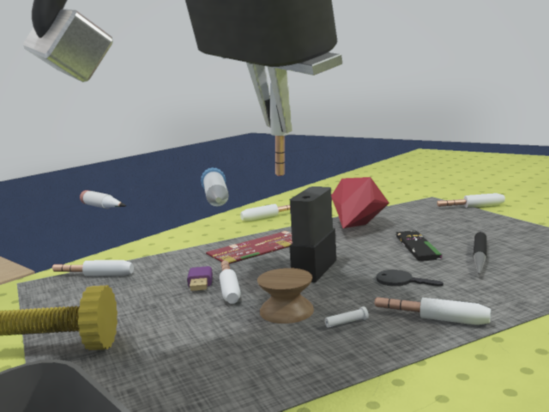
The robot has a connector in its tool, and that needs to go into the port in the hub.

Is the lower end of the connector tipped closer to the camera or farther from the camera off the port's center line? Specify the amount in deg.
7° farther
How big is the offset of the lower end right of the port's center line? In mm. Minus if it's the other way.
-18.1
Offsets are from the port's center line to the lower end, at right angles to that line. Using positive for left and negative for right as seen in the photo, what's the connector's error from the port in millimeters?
+18.1 mm
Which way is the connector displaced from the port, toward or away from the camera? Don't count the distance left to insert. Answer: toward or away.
toward
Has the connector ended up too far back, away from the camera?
No
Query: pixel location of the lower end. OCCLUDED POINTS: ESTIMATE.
(280, 174)
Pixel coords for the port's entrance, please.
(306, 197)
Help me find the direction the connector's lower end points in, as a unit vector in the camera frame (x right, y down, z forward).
[0.01, 0.93, 0.37]
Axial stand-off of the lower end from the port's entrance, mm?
21.5 mm
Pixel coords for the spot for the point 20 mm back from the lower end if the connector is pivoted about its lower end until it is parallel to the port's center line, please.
(278, 146)
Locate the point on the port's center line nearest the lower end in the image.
(304, 168)
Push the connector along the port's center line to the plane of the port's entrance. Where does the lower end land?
(281, 204)
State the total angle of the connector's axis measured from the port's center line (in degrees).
8
